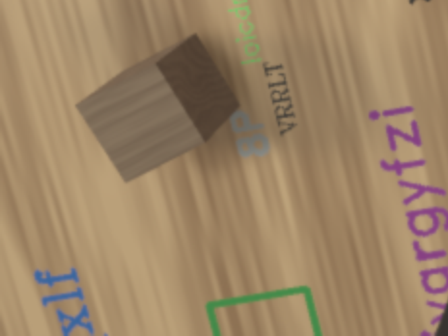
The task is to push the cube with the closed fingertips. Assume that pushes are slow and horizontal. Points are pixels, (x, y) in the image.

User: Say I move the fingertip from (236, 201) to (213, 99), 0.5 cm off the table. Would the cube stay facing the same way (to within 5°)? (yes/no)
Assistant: no
